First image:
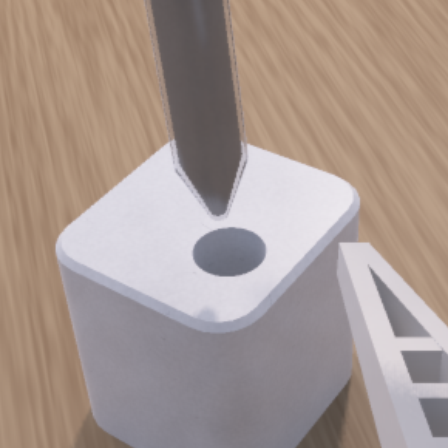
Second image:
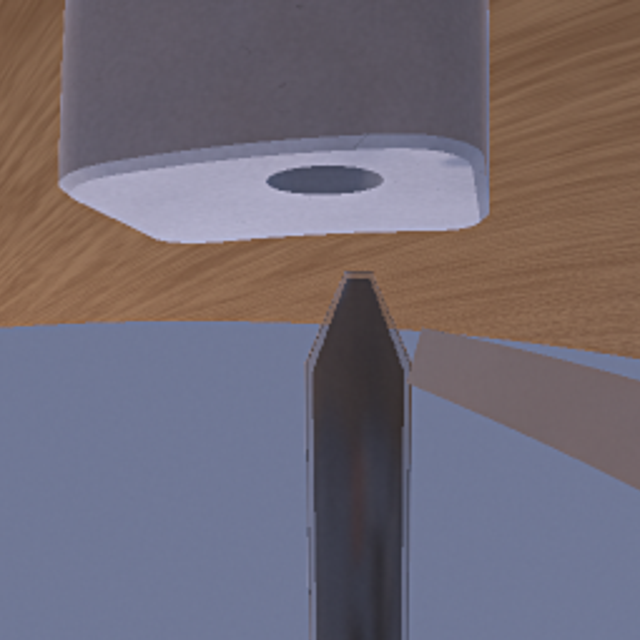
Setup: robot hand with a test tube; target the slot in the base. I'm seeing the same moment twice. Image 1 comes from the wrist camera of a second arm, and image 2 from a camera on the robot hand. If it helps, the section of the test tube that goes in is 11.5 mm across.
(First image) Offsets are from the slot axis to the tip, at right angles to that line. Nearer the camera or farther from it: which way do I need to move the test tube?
Farther from it.
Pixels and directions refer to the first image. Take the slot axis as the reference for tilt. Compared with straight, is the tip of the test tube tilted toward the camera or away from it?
The tip is tilted 4° toward the camera.
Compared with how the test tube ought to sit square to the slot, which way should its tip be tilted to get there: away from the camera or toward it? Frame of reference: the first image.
Away from the camera
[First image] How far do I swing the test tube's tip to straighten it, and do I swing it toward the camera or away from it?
4°, away from the camera
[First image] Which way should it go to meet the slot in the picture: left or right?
Right
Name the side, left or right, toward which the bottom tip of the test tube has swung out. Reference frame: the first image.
right
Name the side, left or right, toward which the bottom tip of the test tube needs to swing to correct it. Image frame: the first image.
left
